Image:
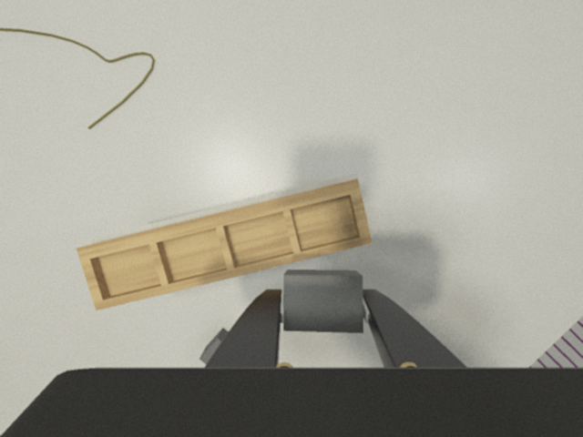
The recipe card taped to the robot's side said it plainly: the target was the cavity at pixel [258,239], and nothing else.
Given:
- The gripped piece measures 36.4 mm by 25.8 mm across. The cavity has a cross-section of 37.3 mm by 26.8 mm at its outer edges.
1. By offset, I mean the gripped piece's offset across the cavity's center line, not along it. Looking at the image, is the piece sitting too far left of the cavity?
No

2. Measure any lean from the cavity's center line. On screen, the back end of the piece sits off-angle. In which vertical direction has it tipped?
Up

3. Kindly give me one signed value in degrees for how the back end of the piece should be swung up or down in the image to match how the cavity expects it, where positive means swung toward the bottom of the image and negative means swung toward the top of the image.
+9°

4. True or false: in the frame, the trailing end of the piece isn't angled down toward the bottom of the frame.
True

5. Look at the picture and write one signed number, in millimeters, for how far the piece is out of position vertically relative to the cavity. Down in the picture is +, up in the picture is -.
+25.7 mm

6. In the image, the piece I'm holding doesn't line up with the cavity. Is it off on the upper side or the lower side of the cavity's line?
lower

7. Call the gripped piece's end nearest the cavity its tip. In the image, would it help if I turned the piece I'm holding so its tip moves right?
No

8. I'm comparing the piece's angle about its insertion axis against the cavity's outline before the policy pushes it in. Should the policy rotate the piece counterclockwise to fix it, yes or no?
Yes.

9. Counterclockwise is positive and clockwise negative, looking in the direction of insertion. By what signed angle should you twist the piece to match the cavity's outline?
+14°

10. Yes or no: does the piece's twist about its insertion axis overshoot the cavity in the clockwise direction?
Yes
